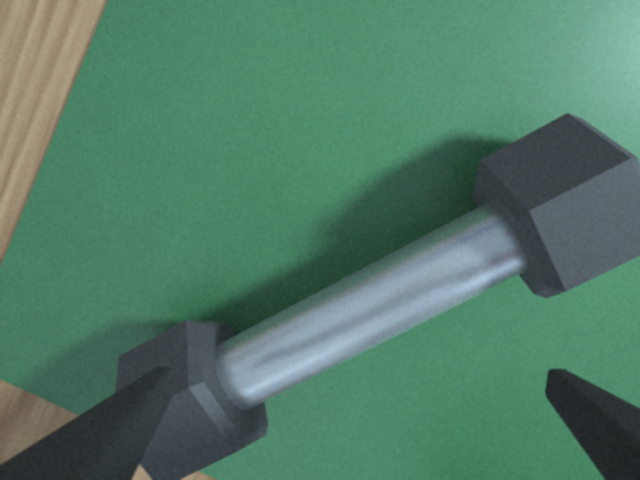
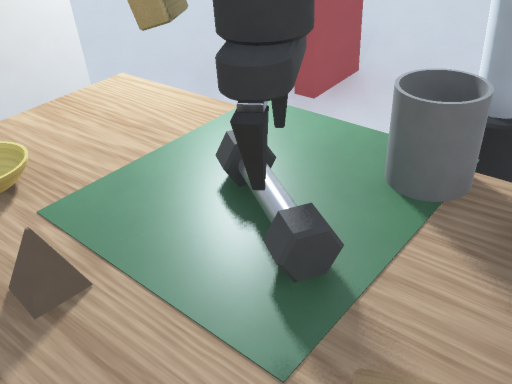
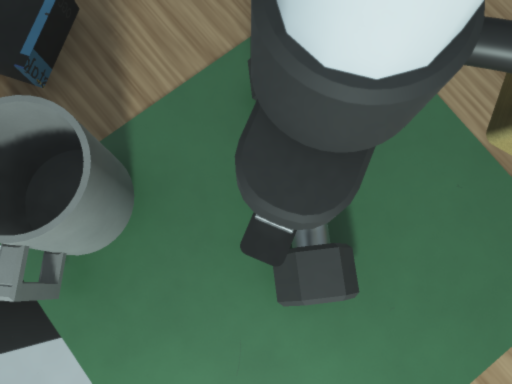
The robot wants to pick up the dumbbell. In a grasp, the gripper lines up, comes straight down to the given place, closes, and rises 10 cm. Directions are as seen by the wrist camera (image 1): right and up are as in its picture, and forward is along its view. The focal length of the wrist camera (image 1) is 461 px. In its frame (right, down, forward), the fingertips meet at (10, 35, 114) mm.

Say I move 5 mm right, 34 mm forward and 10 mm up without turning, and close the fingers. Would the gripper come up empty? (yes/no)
yes
